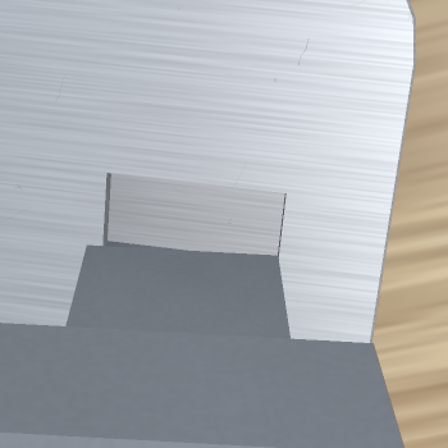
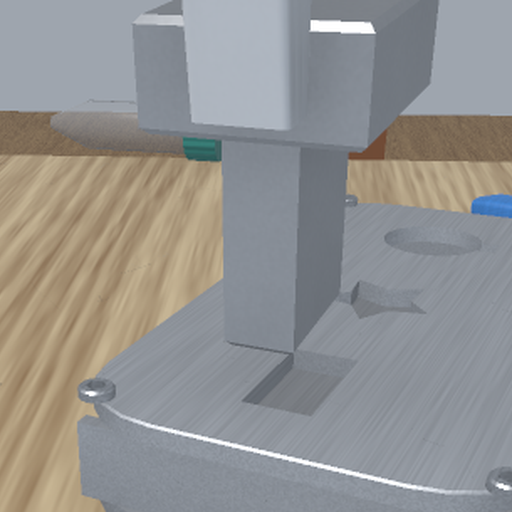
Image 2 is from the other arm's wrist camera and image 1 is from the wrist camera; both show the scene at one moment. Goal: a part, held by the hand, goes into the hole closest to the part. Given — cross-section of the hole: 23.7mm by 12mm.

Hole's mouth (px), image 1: [192, 224]
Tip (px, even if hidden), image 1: [180, 288]
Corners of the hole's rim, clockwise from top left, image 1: [106, 172], [286, 193], [276, 275], [102, 253]
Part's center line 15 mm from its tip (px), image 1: [176, 361]
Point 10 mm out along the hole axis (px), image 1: [184, 261]
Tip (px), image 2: [284, 321]
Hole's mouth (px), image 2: [302, 380]
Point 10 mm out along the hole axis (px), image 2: [306, 324]
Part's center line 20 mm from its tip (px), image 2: [287, 201]
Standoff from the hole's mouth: 10 mm
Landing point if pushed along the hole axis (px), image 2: [281, 375]
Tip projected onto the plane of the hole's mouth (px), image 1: [188, 250]

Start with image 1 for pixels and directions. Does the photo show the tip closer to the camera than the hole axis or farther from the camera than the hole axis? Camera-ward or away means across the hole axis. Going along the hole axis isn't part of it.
Farther

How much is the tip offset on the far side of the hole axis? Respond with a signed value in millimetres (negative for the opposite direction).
4

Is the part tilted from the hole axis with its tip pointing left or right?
Left

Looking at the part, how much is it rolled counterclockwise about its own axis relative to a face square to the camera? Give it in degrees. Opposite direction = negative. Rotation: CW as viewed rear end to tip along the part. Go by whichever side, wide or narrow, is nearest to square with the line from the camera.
0.0

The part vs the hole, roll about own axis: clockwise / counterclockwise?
Counterclockwise
